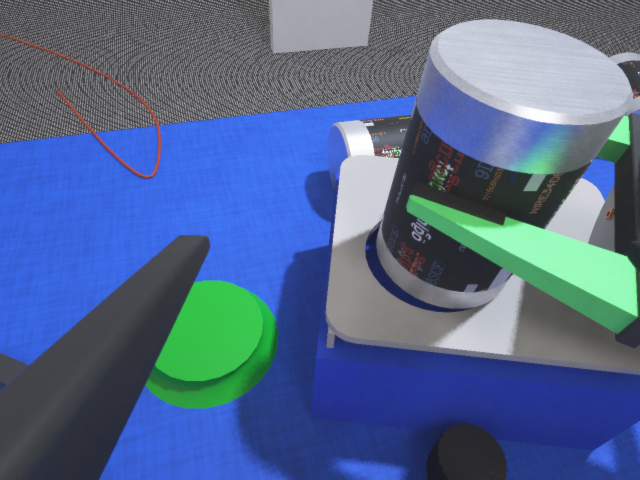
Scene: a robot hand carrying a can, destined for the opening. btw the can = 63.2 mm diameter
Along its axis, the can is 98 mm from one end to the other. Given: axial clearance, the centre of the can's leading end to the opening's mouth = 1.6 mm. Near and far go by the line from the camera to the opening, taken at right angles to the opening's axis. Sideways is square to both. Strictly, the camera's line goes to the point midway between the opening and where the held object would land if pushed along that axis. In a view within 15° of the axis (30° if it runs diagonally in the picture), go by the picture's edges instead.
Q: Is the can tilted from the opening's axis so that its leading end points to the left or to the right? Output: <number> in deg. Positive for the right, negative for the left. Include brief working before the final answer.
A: Leading end at (440, 254)
50 mm back along its center line: (477, 175)
If it were straight, that would be at (471, 172)
The difference has a component of 6.1 px to the right
At about 2.62 px/mm, that's 6.1 / 2.62 = 2.3 mm
Its rear end leans asin(2.3 / 50) = 3° that way, so its leading end points to the left
=> -3

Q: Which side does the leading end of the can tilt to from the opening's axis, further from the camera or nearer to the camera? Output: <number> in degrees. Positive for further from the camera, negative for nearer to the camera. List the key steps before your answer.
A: If it were straight, the can would be seen about 44° from end-on
It's seen about 44° from end-on
Its rear end leans 44 - 44 = 0°
=> 0

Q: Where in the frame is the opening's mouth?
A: (431, 255)

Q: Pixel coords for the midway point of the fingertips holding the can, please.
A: (436, 142)

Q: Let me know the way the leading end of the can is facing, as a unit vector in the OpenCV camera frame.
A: [-0.09, 0.65, 0.75]

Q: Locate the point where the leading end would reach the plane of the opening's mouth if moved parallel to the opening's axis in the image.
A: (439, 256)
